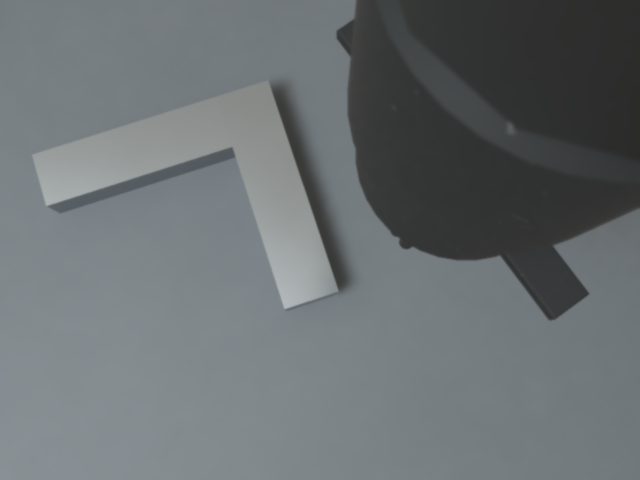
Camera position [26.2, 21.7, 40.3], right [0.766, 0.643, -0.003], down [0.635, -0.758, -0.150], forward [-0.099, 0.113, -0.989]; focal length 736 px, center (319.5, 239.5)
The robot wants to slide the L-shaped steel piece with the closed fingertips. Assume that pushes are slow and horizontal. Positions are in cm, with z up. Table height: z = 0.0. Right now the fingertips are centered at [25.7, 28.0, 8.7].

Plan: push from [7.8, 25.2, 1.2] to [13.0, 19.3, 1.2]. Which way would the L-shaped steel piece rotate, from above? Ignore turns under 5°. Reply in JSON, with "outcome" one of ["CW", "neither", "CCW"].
{"outcome": "CCW"}
